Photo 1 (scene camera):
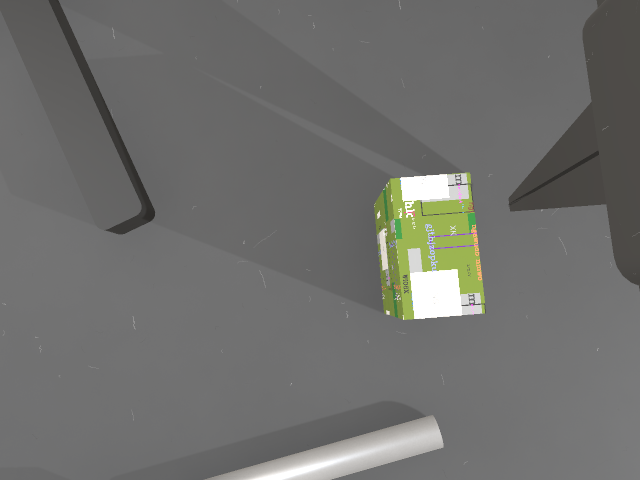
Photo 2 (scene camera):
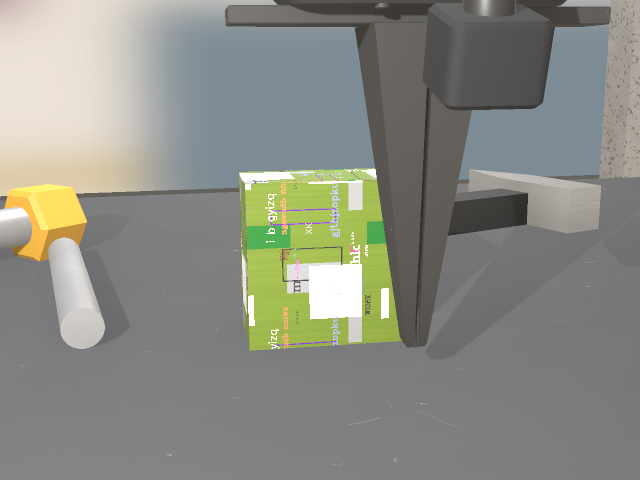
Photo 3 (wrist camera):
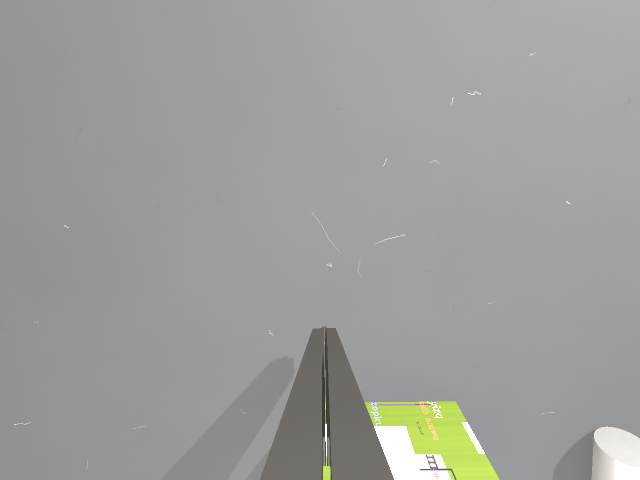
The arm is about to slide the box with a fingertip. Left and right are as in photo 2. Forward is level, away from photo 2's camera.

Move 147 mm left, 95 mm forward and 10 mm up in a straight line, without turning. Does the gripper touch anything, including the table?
Yes
